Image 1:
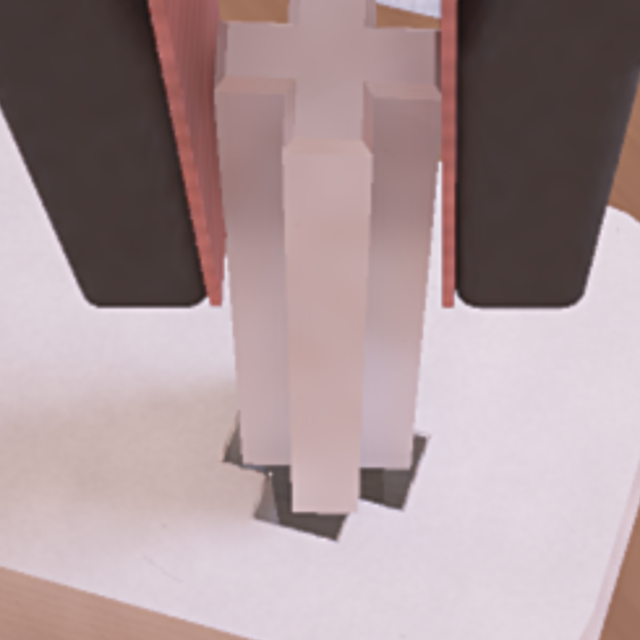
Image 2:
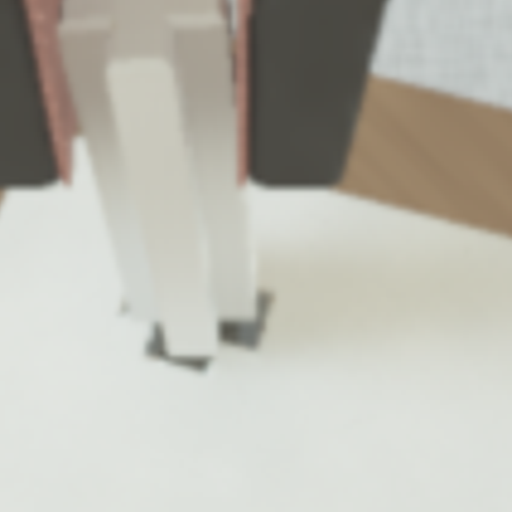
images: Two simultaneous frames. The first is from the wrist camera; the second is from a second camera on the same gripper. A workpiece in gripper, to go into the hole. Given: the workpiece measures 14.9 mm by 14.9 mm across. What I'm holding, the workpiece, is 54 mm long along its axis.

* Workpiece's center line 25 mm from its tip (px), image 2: x=174, y=184
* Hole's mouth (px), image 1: x=325, y=447
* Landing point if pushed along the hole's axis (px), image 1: x=328, y=444
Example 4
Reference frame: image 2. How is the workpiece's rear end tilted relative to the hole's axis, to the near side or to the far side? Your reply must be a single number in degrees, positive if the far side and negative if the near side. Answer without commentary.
1
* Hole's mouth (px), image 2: x=197, y=302
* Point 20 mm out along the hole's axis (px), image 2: x=192, y=213
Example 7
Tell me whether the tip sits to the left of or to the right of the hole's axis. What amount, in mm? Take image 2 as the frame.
0.3 mm left
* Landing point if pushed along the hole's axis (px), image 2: x=195, y=304
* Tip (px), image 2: x=195, y=302
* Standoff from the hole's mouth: 0.6 mm
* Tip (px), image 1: x=327, y=441
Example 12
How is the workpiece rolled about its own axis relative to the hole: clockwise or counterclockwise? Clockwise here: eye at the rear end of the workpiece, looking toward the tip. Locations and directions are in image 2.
Counterclockwise
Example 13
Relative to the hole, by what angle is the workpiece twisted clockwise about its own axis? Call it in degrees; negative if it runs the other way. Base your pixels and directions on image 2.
-17
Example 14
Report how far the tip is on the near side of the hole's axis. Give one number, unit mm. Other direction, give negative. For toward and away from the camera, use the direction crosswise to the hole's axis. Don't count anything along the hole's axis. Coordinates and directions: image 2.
0.3
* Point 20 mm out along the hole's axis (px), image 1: x=311, y=329
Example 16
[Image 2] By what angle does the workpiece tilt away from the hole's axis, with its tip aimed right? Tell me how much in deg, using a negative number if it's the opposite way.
3
